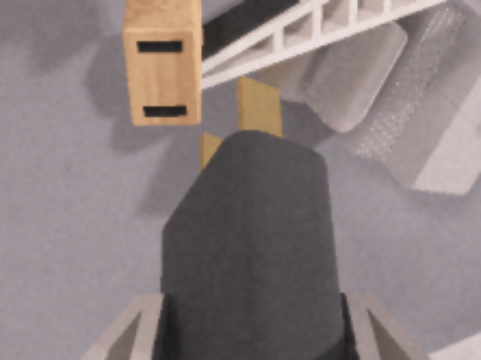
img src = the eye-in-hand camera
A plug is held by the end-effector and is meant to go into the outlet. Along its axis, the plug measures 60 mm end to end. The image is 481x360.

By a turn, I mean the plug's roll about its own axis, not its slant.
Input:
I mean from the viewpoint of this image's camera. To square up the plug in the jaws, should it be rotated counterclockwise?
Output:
yes
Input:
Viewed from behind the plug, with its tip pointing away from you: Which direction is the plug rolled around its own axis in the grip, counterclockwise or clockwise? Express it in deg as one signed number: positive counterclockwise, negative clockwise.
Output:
-28
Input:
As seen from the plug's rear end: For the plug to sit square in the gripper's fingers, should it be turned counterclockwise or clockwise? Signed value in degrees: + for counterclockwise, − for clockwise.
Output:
28
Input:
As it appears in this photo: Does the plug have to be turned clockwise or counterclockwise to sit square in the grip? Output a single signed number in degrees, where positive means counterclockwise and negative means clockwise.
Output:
28
